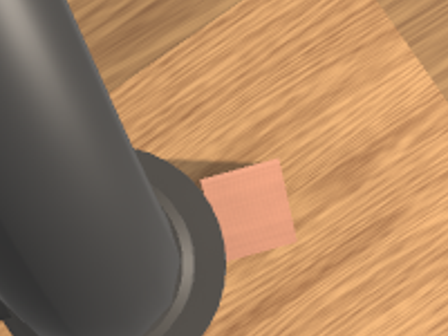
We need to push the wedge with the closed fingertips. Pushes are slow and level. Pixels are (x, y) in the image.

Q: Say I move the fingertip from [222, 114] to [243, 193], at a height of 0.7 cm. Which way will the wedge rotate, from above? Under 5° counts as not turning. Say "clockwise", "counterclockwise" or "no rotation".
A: no rotation
